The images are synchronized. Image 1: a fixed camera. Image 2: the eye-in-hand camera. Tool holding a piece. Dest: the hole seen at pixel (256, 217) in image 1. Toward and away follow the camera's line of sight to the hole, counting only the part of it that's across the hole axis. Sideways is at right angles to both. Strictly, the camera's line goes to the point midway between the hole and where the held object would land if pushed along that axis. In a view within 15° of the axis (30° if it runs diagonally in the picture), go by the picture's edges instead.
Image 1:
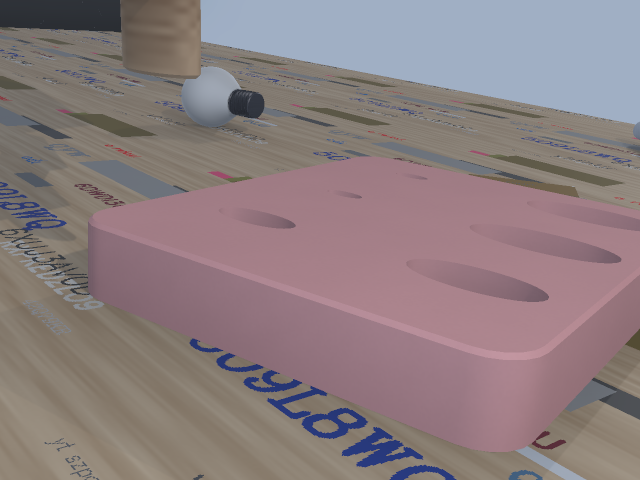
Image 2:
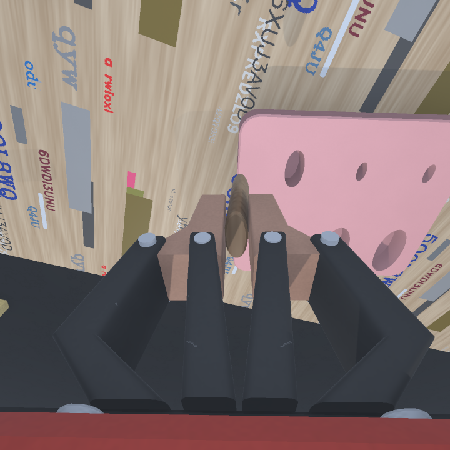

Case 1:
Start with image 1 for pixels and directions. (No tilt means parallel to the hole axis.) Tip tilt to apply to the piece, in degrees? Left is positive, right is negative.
+3°
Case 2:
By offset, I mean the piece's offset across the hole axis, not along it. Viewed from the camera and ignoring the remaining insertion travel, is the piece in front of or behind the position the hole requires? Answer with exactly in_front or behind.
in_front
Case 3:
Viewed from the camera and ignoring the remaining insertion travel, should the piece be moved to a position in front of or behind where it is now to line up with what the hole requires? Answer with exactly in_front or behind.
behind
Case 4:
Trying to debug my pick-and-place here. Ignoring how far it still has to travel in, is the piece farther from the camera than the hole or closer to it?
Closer
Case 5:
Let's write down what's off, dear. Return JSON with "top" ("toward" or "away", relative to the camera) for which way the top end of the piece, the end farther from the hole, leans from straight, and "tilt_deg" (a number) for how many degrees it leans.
{"top": "toward", "tilt_deg": 2}
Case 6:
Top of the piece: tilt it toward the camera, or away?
Away
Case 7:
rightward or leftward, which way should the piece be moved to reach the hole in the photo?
rightward
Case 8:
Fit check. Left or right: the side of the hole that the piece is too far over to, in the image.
Left
